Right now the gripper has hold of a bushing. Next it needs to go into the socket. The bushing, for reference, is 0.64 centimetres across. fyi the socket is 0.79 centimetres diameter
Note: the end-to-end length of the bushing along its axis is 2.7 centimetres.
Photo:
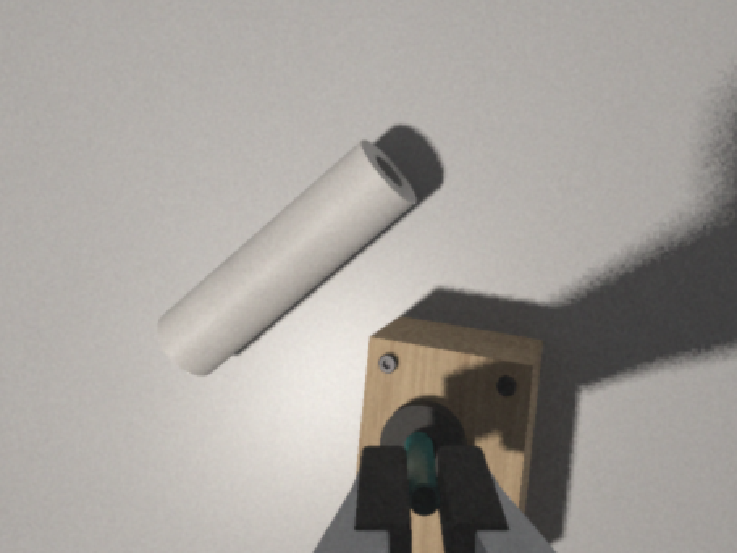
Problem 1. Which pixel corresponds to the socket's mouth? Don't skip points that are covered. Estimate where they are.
(420, 449)
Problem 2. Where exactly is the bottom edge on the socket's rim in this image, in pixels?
(420, 466)
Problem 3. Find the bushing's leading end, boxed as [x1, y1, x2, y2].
[404, 431, 432, 459]
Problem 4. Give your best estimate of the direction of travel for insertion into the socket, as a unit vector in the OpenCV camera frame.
[0.29, 0.01, 0.96]
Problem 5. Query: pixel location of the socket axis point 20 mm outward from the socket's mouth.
(396, 484)
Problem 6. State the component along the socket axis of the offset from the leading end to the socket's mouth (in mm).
1.1 mm
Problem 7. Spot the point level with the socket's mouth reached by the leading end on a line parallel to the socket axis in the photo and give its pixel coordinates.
(419, 444)
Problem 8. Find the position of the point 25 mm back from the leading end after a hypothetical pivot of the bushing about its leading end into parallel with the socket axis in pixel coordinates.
(386, 491)
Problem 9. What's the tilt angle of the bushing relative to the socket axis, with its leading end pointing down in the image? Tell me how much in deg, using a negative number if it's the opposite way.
0
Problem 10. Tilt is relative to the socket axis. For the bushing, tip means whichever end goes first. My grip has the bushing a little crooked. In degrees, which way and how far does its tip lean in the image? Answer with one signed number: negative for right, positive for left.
17°
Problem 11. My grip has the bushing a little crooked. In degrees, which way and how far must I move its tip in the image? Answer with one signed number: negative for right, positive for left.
-17°
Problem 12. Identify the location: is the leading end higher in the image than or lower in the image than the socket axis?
Higher
